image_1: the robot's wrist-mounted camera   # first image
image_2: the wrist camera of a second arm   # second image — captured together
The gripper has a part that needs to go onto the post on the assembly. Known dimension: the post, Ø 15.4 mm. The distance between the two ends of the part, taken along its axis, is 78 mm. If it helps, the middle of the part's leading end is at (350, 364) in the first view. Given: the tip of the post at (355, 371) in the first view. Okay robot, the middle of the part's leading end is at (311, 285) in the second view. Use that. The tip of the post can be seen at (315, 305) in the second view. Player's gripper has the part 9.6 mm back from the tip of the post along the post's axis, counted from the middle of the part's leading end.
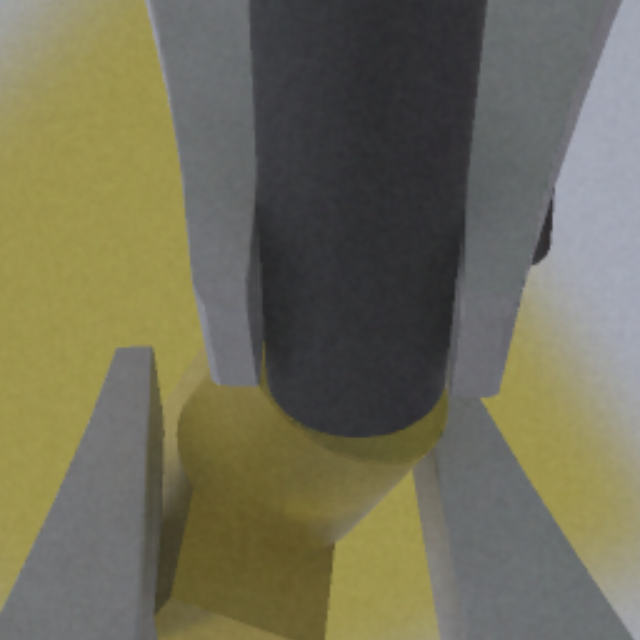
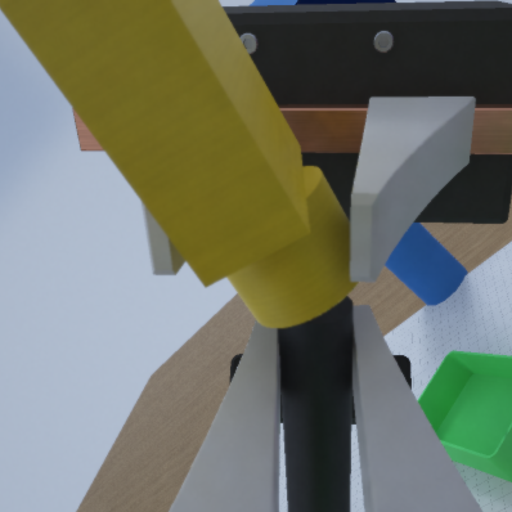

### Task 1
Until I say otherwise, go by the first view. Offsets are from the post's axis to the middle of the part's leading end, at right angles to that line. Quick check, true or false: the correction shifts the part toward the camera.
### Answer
True
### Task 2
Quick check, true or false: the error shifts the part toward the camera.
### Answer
False
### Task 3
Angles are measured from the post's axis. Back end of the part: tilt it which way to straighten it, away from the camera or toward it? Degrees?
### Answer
Toward the camera, 4°
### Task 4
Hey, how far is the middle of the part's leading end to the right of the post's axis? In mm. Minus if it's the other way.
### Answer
-0.5
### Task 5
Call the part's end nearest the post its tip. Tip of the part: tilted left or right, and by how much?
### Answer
Right by 27°
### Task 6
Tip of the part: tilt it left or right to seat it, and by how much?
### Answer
Left by 27°
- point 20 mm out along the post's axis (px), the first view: (351, 516)
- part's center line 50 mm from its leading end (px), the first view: (164, 592)
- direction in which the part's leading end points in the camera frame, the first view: [0.44, -0.56, -0.70]
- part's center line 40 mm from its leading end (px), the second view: (180, 77)
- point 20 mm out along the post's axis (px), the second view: (313, 209)
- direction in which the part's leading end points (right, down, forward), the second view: [0.48, 0.75, 0.46]
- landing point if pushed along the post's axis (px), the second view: (312, 332)
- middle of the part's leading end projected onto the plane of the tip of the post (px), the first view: (352, 289)
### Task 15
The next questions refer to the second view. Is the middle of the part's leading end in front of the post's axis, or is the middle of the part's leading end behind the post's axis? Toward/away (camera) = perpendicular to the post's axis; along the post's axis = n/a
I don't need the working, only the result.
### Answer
in front
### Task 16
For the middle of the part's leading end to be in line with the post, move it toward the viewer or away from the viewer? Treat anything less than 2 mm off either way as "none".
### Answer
away
